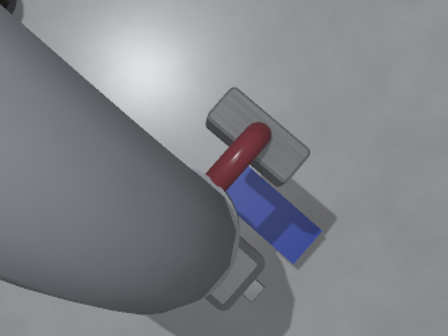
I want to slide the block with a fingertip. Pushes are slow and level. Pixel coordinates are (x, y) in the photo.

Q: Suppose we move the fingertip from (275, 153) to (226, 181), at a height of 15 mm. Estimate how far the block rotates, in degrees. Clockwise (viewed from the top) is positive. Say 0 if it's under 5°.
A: -31
